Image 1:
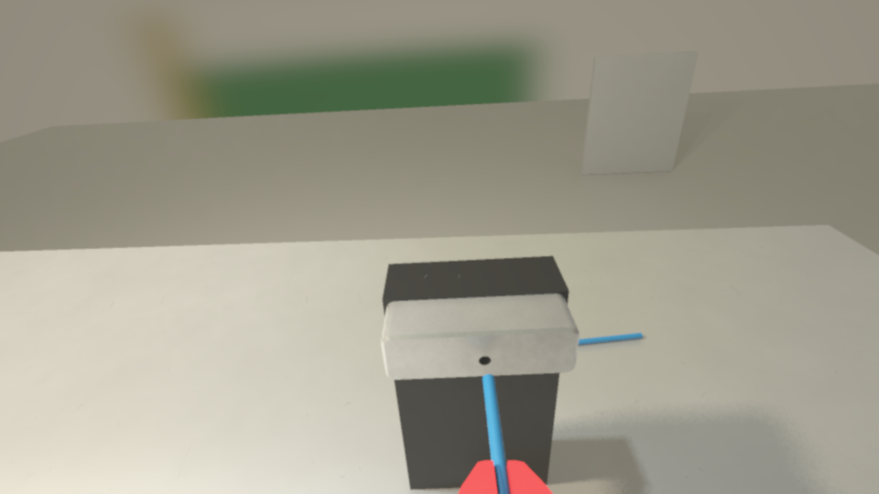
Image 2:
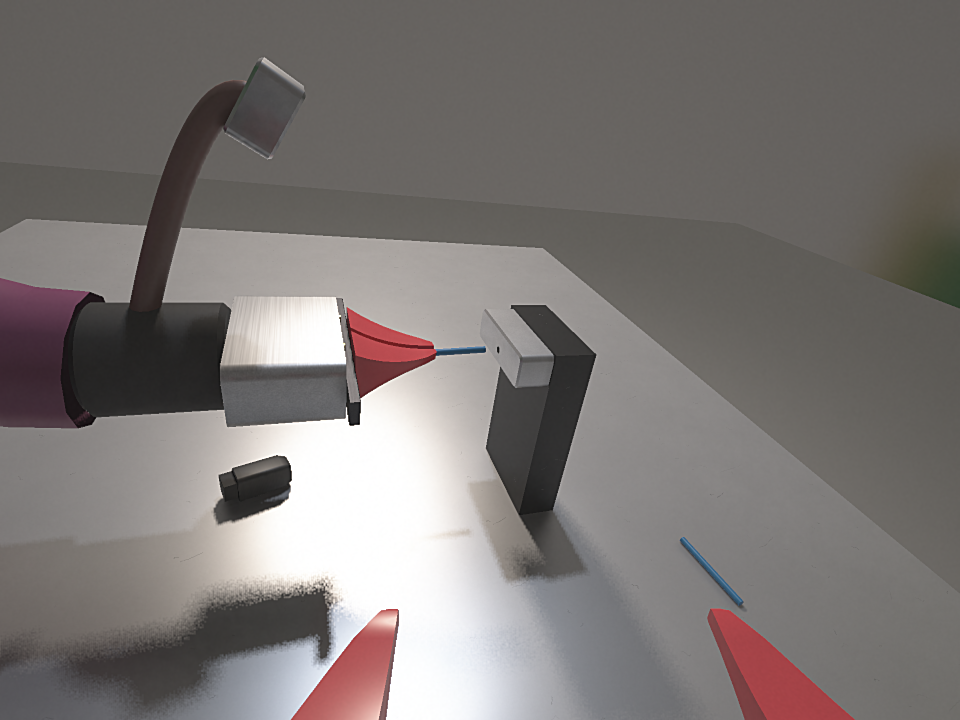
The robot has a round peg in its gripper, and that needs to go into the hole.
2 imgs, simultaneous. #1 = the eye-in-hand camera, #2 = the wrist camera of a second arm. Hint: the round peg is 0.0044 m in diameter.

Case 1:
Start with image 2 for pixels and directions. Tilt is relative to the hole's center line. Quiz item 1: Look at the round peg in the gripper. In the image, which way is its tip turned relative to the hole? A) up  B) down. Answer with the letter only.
A

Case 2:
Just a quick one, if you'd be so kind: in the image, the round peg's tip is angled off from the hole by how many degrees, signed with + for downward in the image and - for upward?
-2°

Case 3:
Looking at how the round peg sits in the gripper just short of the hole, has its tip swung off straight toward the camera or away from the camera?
Its tip has swung 2° toward the camera.

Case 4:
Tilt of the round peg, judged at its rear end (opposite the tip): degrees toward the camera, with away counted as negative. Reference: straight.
-2°
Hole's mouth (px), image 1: (484, 360)
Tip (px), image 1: (488, 378)
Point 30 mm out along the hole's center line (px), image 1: (493, 426)
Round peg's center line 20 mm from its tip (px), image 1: (494, 425)
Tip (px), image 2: (484, 349)
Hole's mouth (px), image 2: (498, 349)
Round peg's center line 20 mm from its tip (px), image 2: (456, 351)
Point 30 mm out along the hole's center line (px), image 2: (455, 351)
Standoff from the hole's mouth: 9.8 mm
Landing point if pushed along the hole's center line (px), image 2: (498, 349)
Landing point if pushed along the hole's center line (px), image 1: (485, 359)
